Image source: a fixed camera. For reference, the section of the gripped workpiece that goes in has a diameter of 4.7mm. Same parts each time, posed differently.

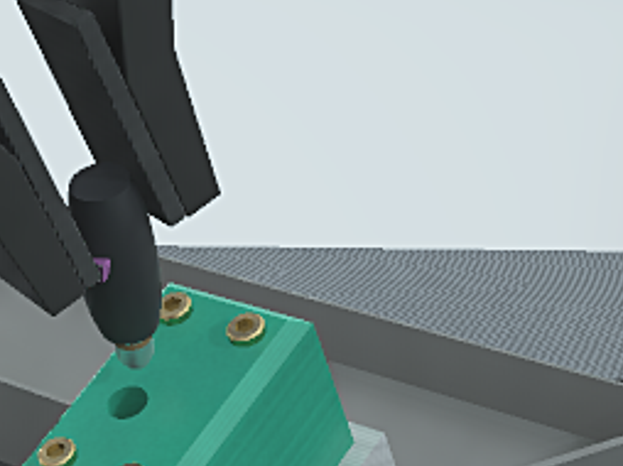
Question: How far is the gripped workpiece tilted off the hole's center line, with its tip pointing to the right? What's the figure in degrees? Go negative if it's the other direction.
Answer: -9

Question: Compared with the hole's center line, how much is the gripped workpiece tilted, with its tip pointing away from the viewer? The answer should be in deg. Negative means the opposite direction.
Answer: 0

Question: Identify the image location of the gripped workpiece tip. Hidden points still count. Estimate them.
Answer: (137, 360)

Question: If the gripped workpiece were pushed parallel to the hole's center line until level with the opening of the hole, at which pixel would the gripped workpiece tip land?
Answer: (144, 375)

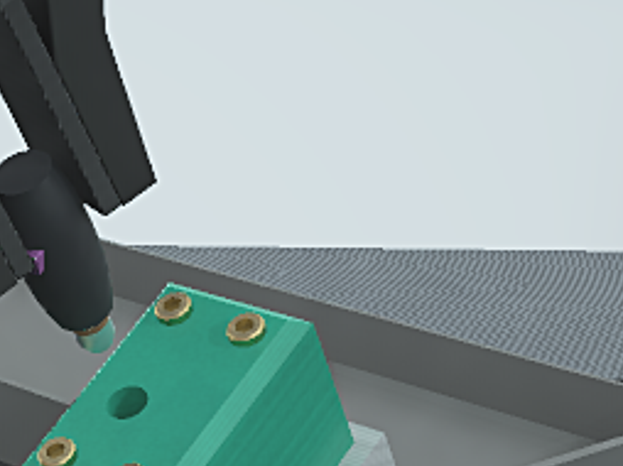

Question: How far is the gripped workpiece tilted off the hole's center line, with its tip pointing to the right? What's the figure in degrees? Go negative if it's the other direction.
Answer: 0

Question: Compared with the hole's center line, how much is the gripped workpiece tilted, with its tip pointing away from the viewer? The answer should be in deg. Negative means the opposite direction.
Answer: 0

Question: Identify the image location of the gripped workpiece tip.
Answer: (99, 343)

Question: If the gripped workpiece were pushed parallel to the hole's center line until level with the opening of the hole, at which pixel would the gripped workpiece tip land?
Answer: (127, 402)

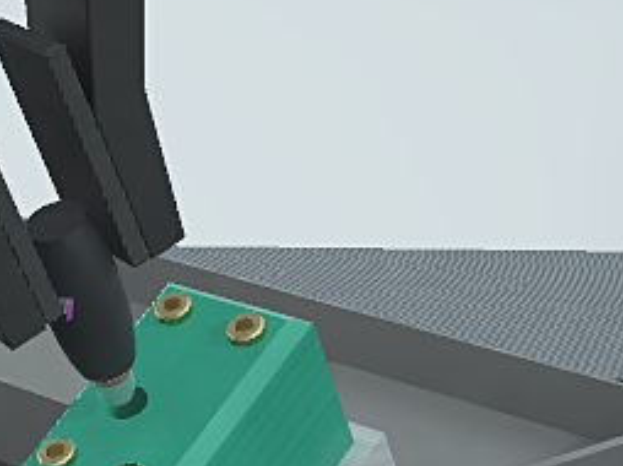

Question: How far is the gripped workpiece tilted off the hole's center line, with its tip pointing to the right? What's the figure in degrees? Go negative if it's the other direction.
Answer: -3

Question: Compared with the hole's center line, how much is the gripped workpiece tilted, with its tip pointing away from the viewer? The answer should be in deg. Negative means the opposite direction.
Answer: -3

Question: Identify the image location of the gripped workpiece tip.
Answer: (120, 396)

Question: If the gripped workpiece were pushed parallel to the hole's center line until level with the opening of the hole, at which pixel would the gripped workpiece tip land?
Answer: (126, 409)

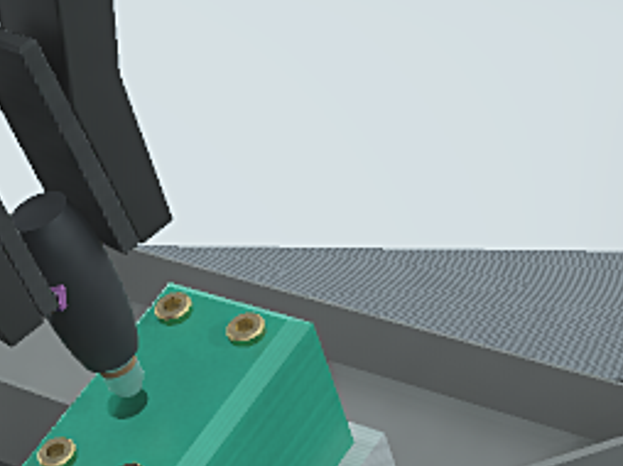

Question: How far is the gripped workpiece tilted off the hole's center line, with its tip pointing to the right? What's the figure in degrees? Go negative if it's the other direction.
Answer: +2

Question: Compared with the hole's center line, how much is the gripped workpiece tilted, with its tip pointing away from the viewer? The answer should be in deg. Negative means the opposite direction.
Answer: -8

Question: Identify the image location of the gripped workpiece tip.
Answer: (129, 388)

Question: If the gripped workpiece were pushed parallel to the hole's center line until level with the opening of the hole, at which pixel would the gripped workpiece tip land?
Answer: (138, 406)

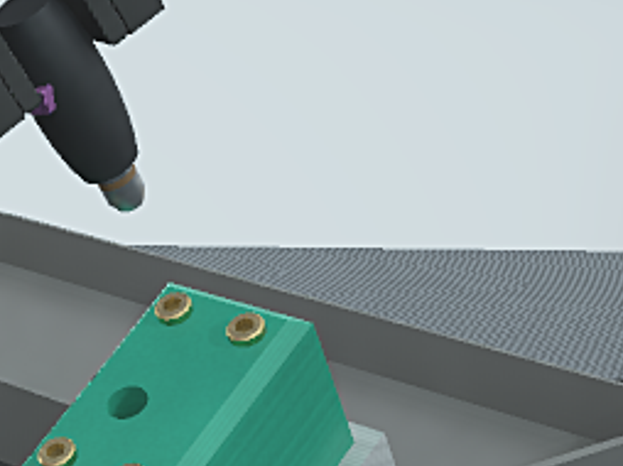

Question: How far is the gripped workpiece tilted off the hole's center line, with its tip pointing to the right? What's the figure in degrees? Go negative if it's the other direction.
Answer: +5

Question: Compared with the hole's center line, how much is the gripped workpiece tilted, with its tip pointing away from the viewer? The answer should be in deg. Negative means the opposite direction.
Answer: -9

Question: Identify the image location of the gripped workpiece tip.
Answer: (131, 203)

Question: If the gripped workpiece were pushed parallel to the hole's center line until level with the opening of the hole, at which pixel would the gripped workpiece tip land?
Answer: (193, 353)

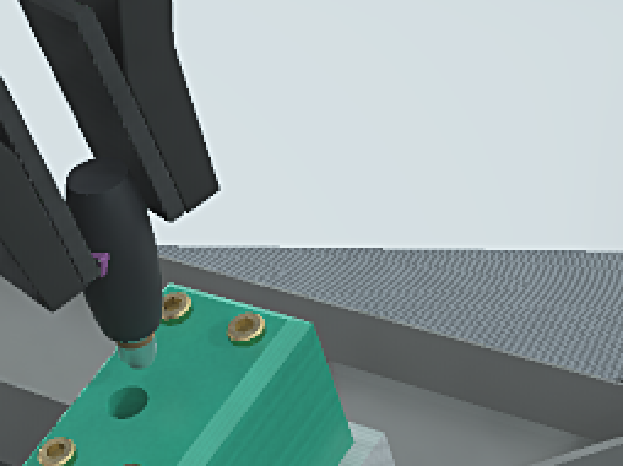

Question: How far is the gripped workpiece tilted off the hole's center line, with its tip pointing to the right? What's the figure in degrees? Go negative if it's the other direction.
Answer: -8

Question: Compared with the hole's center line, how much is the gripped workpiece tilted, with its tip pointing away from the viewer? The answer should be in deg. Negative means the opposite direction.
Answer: -3

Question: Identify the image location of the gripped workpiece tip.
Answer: (140, 360)

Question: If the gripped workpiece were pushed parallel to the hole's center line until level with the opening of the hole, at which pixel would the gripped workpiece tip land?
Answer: (148, 378)

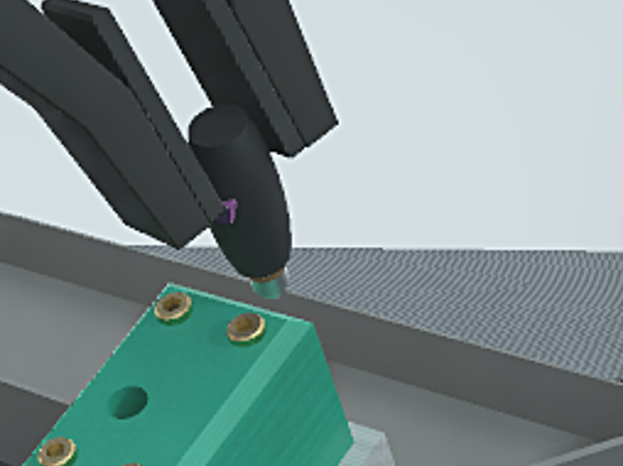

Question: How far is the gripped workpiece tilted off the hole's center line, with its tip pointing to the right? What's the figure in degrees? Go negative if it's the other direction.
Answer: -1

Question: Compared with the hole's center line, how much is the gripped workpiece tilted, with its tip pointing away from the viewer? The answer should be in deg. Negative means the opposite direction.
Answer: +2

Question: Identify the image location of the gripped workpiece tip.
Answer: (273, 290)

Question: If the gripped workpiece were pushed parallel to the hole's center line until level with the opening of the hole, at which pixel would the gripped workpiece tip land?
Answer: (273, 291)

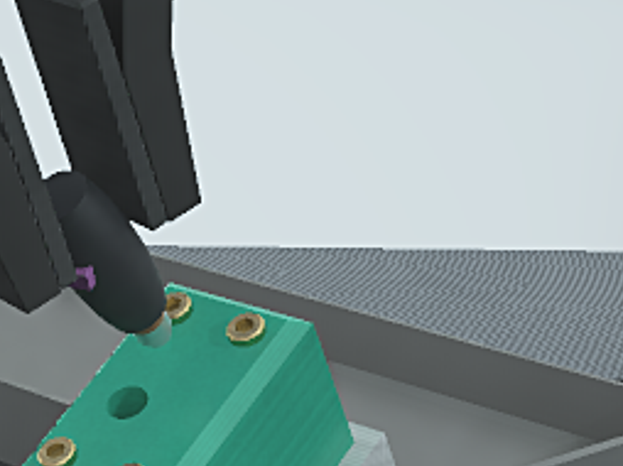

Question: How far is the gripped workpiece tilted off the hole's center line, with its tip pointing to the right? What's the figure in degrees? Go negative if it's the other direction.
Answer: +9

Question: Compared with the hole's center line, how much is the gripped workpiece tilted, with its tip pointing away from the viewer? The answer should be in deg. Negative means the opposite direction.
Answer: +4

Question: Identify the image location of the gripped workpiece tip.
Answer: (159, 337)

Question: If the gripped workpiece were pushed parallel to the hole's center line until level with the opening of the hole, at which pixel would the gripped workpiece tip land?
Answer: (172, 369)
